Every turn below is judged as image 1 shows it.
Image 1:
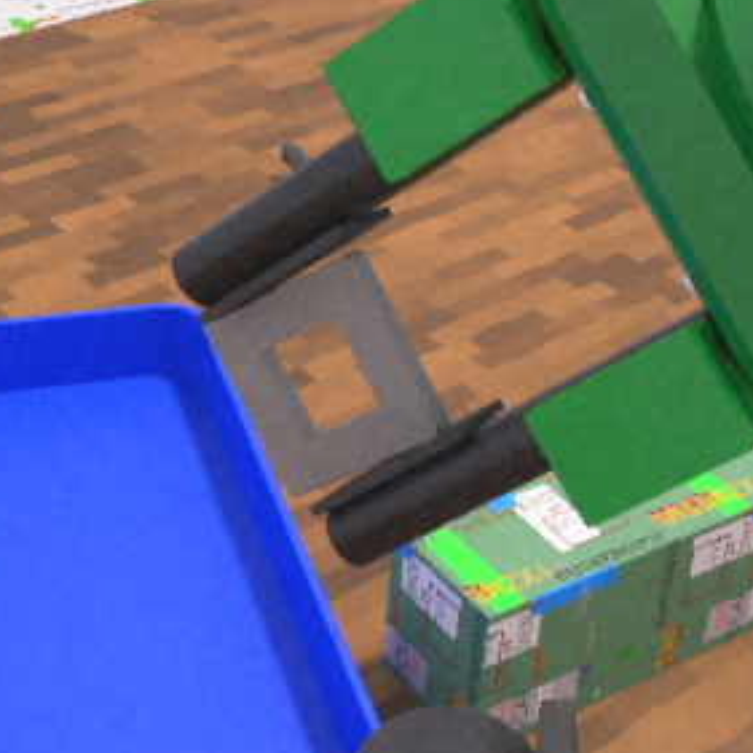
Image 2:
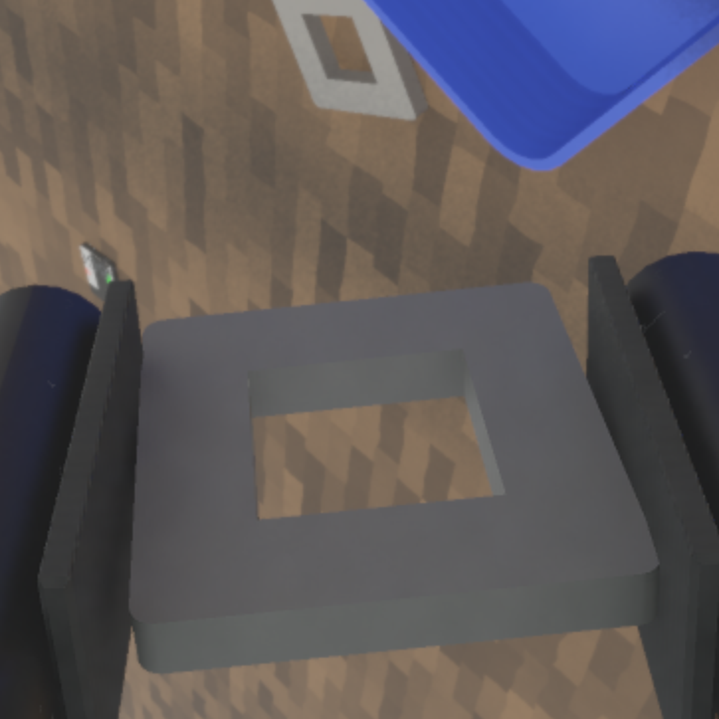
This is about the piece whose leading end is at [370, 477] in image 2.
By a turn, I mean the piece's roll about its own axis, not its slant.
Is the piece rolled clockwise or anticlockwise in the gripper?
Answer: Clockwise
